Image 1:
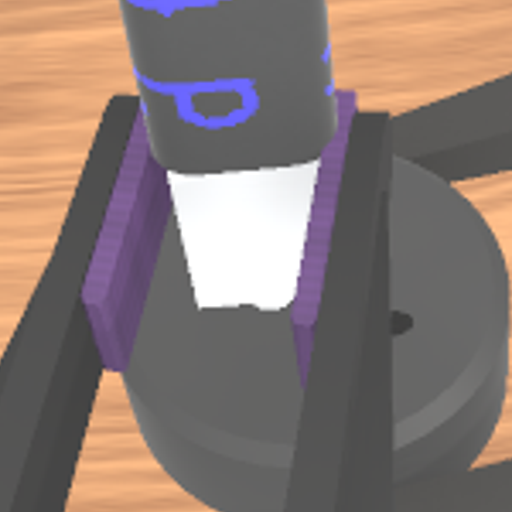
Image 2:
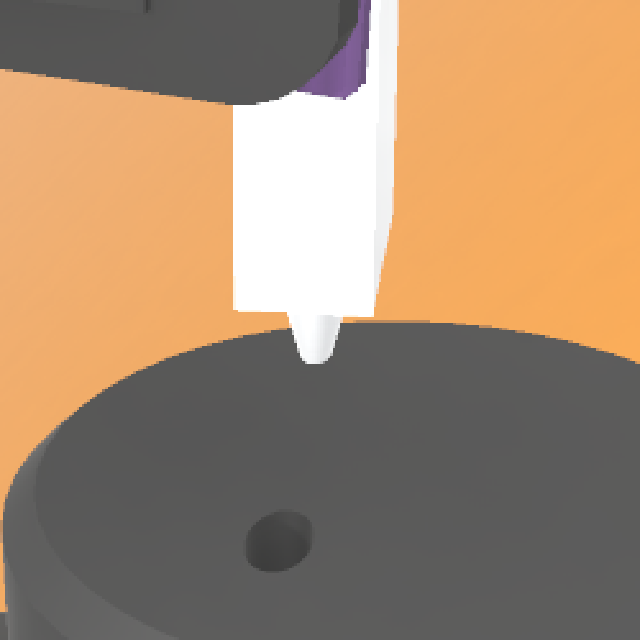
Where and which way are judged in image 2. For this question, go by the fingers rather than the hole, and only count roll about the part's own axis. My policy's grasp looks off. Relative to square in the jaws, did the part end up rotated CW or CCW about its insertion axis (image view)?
CCW
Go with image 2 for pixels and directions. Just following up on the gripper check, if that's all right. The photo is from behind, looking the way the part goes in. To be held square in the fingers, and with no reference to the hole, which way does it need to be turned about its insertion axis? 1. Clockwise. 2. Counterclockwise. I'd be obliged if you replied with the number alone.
1
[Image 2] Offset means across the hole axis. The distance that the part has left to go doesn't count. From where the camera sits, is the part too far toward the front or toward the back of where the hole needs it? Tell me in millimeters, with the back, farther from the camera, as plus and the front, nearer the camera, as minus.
+9.7 mm
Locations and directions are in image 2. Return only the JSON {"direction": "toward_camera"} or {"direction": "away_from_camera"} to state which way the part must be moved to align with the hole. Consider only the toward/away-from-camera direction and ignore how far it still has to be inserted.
{"direction": "toward_camera"}
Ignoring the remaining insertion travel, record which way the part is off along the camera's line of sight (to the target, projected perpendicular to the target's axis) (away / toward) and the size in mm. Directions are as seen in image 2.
Away, 9.7 mm
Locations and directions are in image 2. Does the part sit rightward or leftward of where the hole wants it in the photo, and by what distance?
Rightward, 1.6 mm
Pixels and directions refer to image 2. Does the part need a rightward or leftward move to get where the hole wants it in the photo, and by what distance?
Leftward, 1.6 mm
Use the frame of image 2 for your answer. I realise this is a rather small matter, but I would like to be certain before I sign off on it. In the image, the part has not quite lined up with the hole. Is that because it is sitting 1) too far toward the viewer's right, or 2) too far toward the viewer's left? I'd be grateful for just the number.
1
